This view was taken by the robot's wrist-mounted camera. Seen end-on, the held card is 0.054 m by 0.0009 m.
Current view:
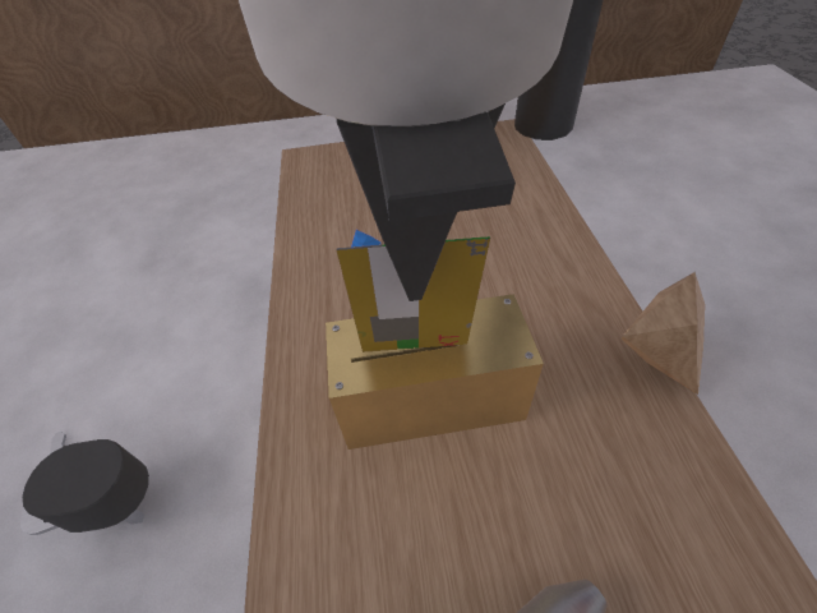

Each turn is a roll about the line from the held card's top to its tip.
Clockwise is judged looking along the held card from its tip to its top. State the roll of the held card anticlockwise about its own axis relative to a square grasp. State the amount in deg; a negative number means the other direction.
5
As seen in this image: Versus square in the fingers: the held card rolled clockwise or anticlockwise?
Clockwise
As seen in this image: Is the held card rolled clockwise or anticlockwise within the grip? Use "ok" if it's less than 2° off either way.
Clockwise
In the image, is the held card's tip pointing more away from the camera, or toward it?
Away
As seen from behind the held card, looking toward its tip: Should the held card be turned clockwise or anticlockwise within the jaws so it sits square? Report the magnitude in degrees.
5° anticlockwise
